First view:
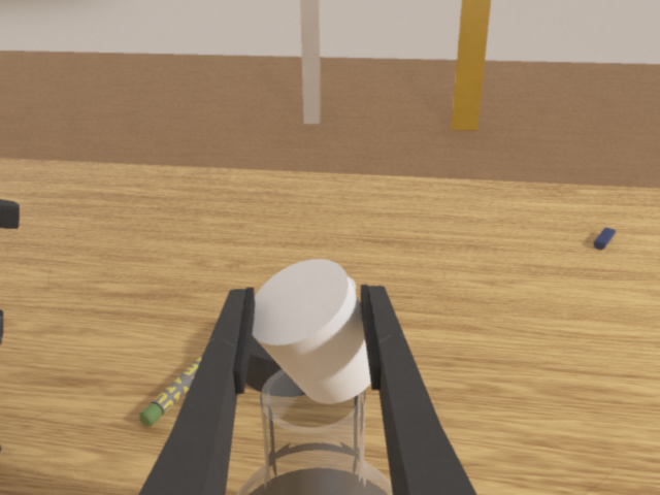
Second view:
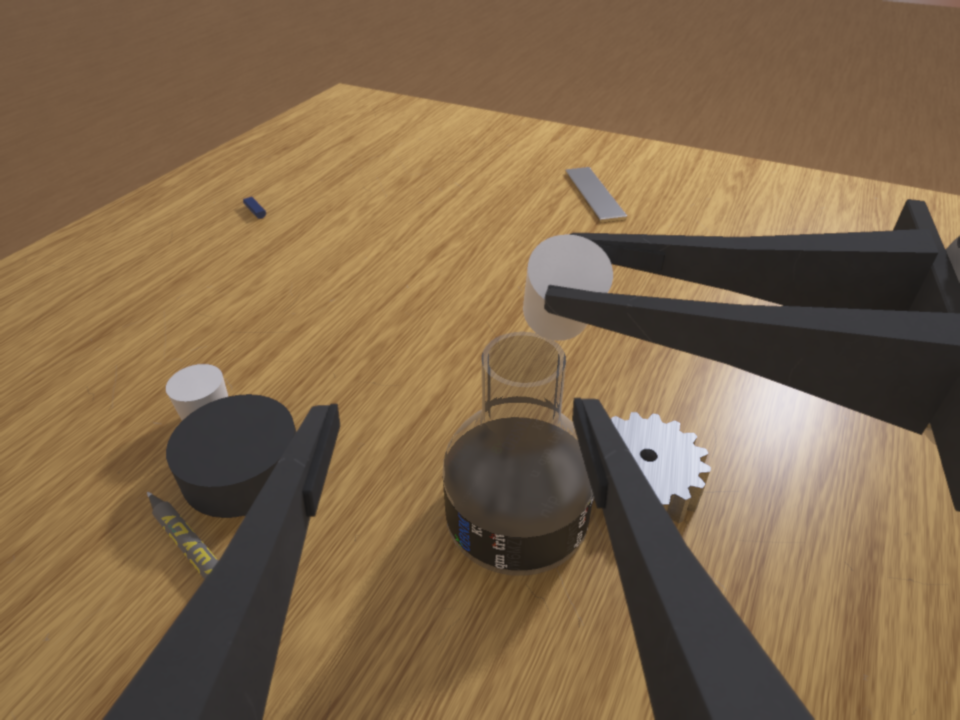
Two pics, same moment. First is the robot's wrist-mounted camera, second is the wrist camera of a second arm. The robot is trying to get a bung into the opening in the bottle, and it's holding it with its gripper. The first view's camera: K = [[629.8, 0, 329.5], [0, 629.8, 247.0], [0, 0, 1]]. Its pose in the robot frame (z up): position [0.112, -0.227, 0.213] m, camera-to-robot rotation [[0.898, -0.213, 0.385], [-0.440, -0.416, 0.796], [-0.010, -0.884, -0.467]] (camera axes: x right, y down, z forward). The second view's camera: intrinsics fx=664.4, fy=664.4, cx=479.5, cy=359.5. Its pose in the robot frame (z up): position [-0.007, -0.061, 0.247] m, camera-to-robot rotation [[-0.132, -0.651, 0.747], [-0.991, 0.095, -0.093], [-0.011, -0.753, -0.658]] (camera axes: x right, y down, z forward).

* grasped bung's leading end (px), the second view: (556, 310)
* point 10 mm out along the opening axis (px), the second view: (524, 336)
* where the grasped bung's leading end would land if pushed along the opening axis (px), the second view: (553, 349)
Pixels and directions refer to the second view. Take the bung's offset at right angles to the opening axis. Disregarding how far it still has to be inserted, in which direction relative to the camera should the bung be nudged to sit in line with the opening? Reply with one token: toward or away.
toward
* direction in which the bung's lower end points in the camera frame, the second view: [-0.06, 0.39, 0.92]
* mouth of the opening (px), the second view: (523, 358)
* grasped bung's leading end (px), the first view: (340, 364)
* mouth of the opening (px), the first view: (312, 395)
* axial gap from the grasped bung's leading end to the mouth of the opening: 0.018 m
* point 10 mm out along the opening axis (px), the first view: (312, 367)
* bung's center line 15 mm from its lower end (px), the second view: (564, 288)
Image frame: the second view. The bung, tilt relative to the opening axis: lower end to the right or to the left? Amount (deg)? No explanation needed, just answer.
6.5 degrees left
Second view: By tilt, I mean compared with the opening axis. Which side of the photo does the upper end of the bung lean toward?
The right.
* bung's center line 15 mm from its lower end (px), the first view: (316, 329)
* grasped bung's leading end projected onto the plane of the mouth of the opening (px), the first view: (340, 416)
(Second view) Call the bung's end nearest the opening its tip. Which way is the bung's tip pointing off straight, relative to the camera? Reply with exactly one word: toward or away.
away
